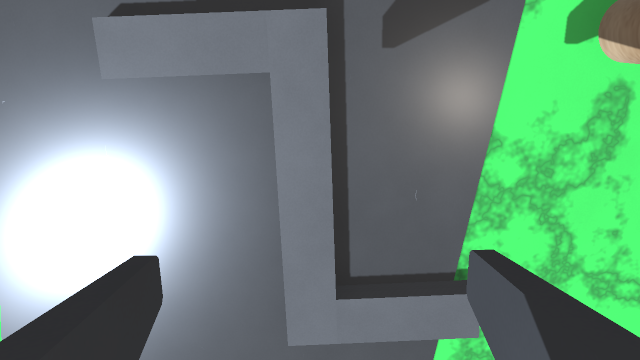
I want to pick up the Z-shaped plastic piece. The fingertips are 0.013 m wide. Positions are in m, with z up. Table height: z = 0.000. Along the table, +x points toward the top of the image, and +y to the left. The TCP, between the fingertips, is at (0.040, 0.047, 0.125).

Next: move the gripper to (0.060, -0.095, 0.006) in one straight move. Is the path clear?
Yes

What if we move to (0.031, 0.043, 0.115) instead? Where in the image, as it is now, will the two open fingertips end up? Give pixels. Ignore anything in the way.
(190, 290) and (468, 285)

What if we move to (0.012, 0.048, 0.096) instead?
(194, 316) and (428, 312)
